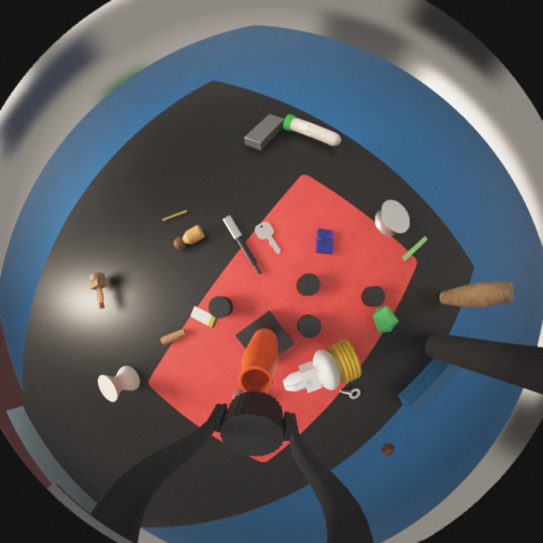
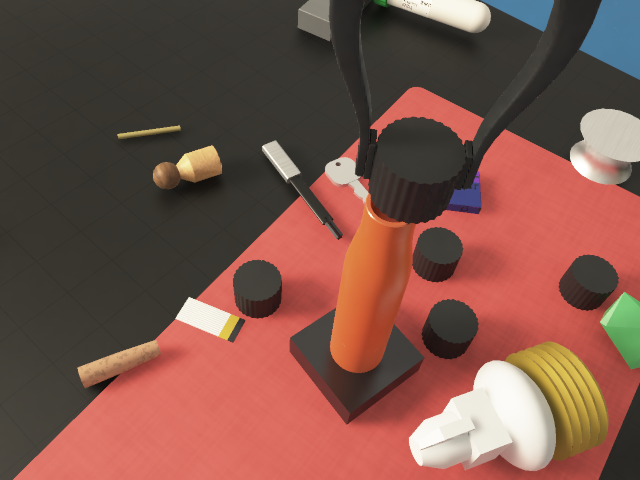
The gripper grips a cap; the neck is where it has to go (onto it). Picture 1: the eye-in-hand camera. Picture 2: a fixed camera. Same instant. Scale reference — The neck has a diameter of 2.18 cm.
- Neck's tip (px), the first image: (255, 381)
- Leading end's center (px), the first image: (255, 412)
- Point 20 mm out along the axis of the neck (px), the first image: (252, 396)
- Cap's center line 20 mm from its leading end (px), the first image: (251, 435)
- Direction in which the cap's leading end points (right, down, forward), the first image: [0.02, 0.11, 0.99]
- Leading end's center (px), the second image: (409, 190)
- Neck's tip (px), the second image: (393, 204)
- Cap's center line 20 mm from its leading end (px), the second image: (420, 152)
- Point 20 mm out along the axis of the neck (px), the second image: (401, 169)
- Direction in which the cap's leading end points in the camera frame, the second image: [-0.06, 0.55, 0.83]
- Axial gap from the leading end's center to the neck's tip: 20.7 mm
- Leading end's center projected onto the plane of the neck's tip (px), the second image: (399, 225)
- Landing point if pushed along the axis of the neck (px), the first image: (258, 395)
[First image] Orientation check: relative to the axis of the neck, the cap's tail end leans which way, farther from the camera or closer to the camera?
Farther
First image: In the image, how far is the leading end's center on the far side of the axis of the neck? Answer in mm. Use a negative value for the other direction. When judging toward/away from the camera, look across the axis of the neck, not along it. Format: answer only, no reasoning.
9.8
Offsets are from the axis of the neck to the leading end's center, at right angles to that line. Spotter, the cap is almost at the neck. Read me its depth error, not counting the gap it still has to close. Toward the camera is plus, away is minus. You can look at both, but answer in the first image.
-9.8 mm
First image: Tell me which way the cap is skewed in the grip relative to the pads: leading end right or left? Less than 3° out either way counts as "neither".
neither
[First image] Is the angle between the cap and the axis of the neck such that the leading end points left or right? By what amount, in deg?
0°
